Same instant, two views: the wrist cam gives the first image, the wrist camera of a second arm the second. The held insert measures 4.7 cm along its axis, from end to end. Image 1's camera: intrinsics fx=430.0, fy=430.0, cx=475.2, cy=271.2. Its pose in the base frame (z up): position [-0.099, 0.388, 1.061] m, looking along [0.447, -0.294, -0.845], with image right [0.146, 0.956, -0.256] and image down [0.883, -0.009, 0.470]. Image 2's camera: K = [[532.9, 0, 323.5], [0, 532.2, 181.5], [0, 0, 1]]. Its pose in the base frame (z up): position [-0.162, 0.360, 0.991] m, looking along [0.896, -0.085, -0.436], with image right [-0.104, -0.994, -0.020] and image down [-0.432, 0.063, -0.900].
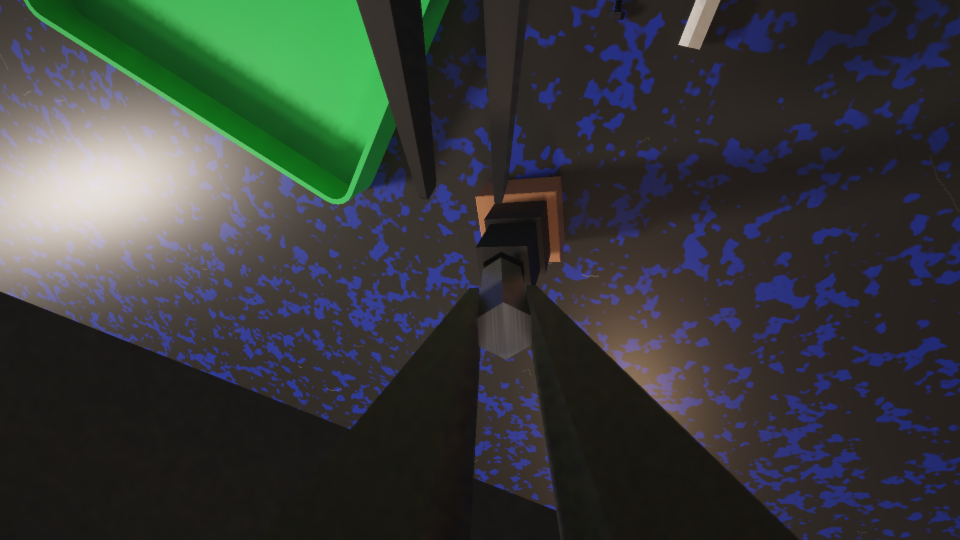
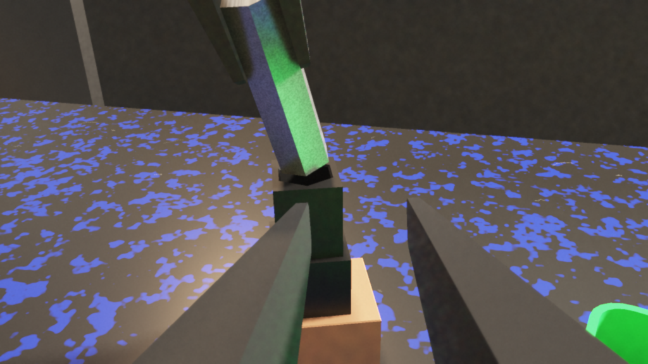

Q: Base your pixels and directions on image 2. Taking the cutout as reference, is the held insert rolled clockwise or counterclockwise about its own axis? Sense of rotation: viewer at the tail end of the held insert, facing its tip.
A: clockwise
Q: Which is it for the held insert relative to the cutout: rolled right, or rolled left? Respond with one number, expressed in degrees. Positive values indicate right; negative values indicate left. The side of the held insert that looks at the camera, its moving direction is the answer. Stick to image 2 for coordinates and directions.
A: -3
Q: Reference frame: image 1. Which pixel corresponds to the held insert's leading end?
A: (502,278)
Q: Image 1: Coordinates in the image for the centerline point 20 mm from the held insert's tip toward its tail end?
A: (502,296)
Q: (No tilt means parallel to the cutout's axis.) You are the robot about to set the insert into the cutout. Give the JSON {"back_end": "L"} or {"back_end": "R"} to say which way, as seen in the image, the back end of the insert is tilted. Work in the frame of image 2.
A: {"back_end": "L"}
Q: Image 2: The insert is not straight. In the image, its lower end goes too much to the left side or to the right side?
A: right
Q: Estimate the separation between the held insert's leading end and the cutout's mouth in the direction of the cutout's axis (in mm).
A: 4.0 mm
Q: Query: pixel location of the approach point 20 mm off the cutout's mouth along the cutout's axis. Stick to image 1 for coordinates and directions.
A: (491,303)
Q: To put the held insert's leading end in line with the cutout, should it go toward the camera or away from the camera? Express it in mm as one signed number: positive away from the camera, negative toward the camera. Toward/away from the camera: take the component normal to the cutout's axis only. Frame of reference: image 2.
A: 0.0
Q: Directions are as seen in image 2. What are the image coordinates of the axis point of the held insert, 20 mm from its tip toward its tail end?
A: (283,97)
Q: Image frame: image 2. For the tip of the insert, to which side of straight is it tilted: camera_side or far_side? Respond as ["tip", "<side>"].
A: ["tip", "far_side"]
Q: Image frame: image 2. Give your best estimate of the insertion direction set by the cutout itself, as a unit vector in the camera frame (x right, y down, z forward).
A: [0.02, 0.90, 0.44]
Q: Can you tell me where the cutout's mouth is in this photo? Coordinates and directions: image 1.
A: (504,272)
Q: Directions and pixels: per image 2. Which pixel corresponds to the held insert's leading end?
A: (304,159)
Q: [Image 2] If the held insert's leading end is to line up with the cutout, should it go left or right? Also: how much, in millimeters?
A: 0.0 mm
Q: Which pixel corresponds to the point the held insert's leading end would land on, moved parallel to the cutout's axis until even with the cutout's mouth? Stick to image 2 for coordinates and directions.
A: (305,172)
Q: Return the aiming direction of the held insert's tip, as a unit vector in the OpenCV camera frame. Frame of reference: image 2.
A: [0.23, 0.75, 0.62]
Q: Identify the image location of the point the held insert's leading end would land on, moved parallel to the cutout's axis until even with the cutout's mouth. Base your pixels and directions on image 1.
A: (504,272)
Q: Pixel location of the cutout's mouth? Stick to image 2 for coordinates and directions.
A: (305,172)
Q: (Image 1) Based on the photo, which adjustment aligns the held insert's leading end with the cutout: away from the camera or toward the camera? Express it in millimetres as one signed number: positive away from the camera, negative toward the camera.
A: 0.0
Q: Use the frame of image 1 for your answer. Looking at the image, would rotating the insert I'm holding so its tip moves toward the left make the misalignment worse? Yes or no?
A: Yes
